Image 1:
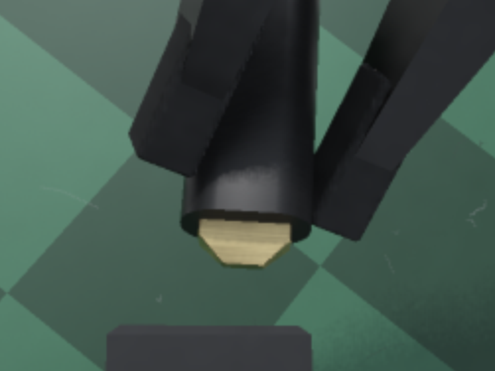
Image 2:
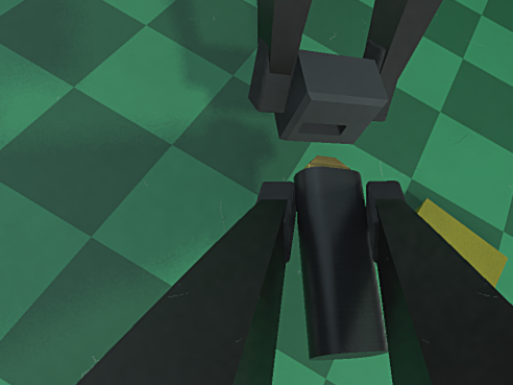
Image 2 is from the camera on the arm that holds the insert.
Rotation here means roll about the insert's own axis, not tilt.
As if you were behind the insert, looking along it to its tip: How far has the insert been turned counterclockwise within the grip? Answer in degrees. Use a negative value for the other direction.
-27.0

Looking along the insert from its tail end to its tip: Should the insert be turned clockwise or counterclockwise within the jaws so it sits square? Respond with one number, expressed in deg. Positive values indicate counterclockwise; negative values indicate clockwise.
27.0

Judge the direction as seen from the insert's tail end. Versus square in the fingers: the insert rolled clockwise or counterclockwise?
clockwise

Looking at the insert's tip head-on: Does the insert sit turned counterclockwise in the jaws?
yes

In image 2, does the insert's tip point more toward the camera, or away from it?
away
